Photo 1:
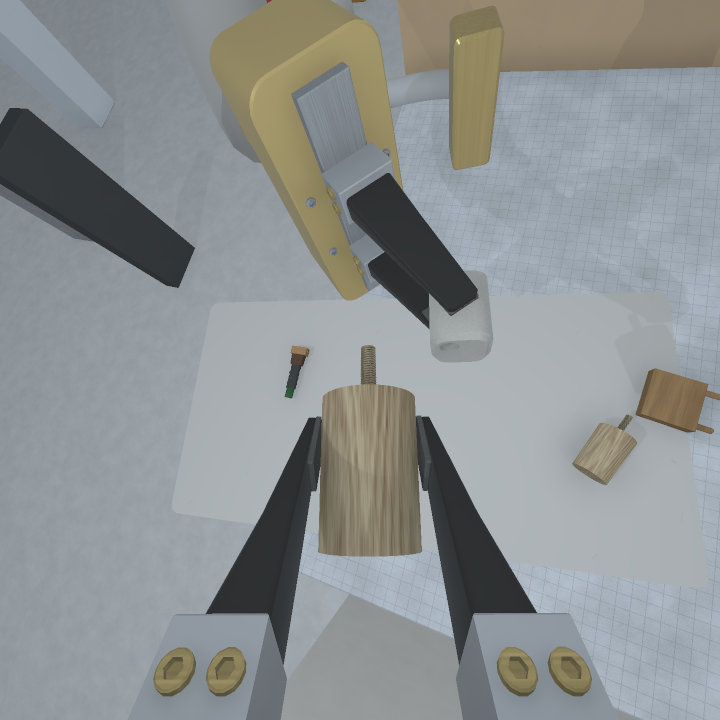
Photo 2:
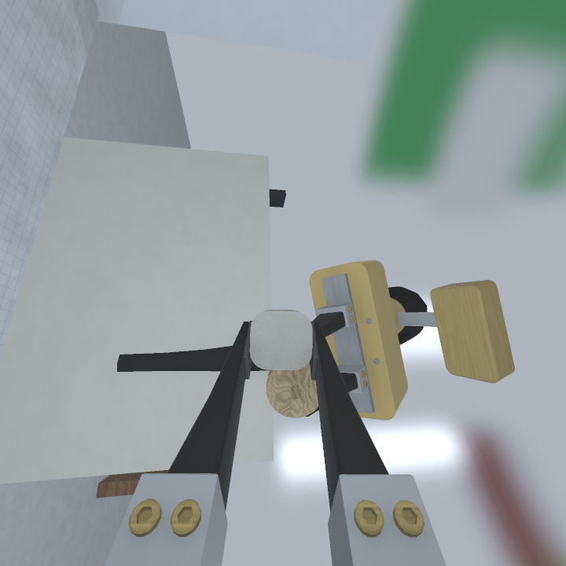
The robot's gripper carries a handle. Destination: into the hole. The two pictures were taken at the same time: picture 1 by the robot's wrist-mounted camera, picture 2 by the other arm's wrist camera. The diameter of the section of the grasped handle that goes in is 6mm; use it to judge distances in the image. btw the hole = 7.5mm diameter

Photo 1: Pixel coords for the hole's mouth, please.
(449,347)
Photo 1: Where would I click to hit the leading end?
(368,347)
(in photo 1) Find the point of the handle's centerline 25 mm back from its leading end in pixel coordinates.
(368,409)
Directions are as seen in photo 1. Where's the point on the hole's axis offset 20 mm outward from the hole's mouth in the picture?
(451,397)
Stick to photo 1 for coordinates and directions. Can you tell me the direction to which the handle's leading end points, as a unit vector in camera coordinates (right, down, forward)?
[0.00, -0.92, 0.40]
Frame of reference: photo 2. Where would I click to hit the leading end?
(297,404)
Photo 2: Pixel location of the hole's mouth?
(290,341)
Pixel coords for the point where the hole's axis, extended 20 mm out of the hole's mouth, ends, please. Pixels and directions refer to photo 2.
(289,336)
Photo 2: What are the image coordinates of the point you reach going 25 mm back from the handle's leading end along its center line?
(295,386)
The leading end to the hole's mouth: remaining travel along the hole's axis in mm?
0.3 mm
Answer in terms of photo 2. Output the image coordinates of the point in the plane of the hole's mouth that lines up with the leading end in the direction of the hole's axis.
(297,404)
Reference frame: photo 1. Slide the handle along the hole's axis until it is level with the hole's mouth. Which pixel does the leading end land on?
(368,347)
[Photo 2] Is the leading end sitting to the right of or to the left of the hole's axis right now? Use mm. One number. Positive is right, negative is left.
3.3
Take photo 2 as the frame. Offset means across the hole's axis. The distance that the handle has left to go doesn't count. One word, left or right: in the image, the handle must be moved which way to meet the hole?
left
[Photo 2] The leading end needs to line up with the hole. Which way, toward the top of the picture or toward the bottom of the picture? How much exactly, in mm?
31.0 mm up
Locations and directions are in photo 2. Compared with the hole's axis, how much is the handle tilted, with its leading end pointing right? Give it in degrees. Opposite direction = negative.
0
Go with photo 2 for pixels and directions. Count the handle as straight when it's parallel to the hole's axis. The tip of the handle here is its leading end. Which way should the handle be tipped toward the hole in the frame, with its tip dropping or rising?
rising
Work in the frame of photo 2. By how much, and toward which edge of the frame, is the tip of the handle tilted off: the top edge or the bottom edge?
3° toward the bottom edge
